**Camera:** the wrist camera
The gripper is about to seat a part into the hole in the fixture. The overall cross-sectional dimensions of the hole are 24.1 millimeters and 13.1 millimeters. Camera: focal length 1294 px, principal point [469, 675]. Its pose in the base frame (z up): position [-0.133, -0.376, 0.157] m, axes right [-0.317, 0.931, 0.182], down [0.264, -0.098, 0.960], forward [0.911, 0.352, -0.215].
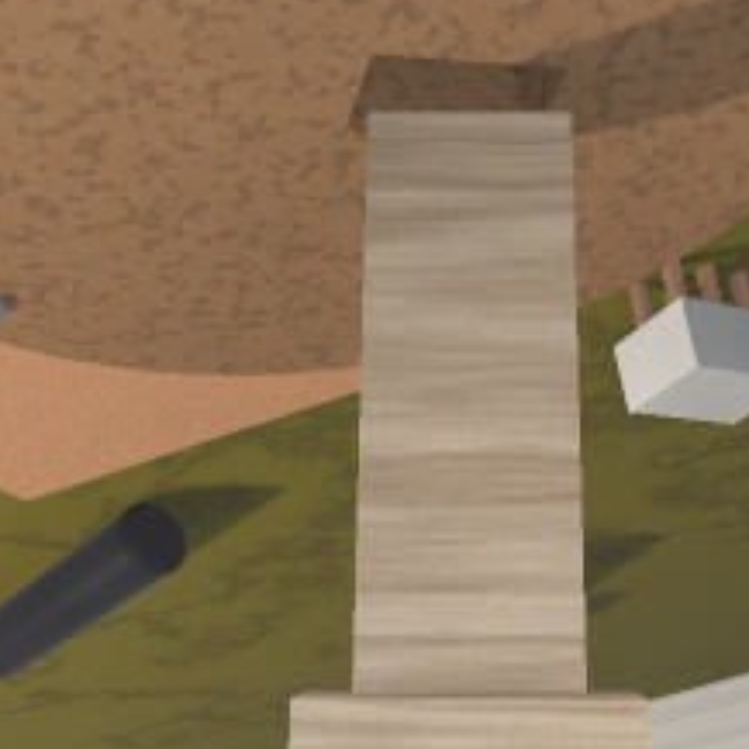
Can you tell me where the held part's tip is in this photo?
[469, 149]

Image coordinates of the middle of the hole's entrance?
[455, 100]

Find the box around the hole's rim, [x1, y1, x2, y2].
[344, 53, 569, 140]

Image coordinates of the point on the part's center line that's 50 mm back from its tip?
[469, 531]

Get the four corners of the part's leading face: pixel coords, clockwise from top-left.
[367, 112], [571, 112], [563, 183], [375, 183]

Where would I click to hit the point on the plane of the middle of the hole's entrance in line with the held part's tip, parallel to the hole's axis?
[465, 129]

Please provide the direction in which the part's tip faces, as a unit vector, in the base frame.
[0.01, 0.19, -0.98]

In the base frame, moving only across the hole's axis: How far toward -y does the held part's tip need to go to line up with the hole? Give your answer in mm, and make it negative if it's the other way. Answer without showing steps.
3.0

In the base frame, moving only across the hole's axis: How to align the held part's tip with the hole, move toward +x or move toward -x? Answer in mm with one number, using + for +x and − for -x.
-5.1

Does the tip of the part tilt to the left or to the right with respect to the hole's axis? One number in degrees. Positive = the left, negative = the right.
-10

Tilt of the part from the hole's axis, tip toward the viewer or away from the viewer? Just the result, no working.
away

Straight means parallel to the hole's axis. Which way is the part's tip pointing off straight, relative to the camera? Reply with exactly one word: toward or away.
away

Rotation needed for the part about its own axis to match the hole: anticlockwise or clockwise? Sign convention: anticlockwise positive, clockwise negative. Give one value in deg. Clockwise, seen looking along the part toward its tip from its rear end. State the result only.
-18

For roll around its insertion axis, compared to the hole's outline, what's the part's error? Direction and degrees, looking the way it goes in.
Counterclockwise 18°

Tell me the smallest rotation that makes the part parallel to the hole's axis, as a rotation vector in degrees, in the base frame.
[-11, 0, 0]

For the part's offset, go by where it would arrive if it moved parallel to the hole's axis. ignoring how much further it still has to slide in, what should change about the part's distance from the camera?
make it closer
